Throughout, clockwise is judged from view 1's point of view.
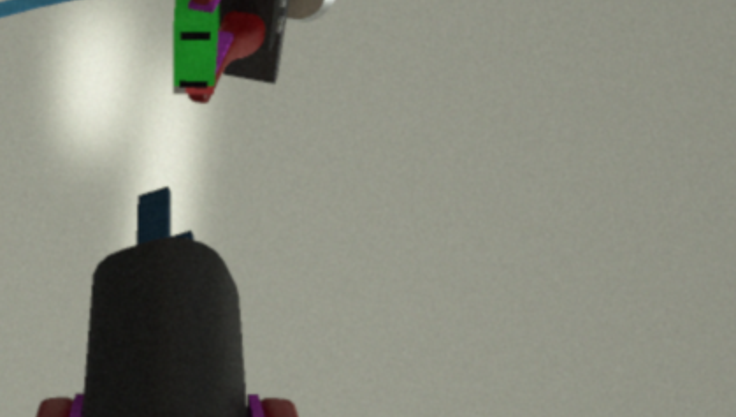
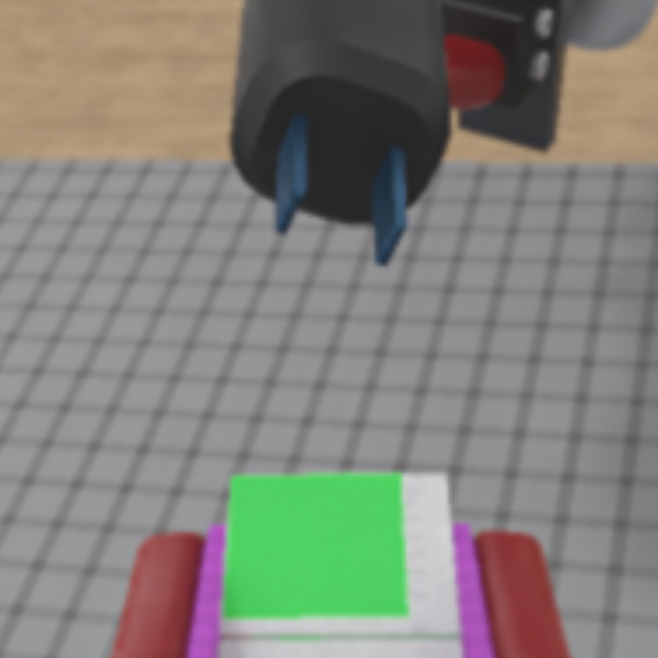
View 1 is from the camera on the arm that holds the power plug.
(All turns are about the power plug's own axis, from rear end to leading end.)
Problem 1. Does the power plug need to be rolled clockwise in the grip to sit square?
Yes
